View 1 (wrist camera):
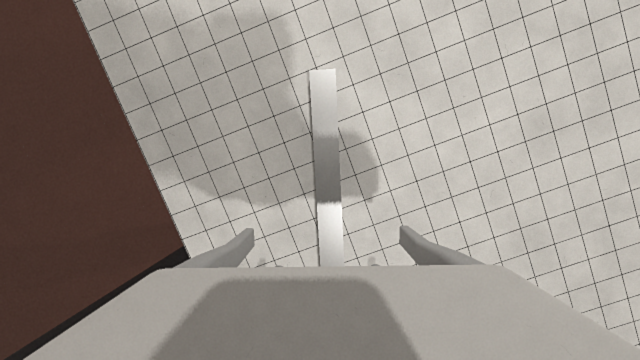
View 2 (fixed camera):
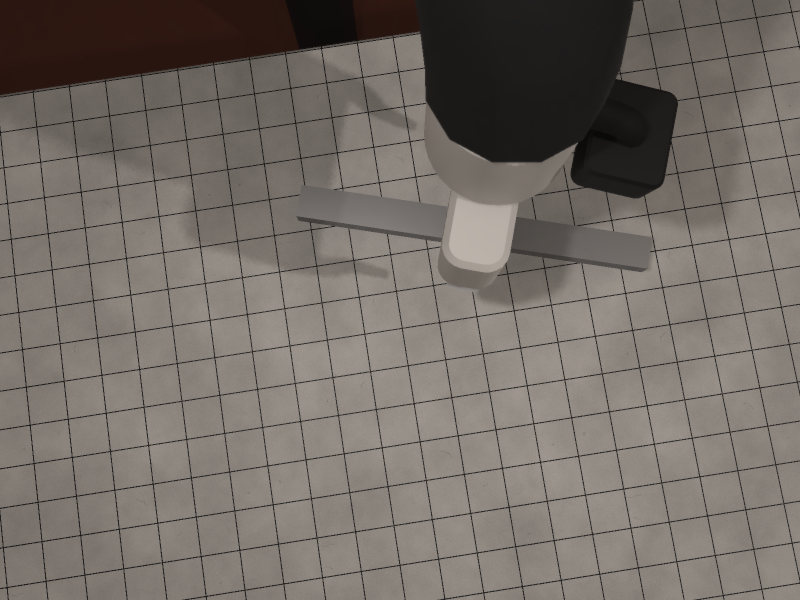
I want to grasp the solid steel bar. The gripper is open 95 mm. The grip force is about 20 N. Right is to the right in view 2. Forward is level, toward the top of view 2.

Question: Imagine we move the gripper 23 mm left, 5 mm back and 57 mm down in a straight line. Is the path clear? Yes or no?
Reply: Yes
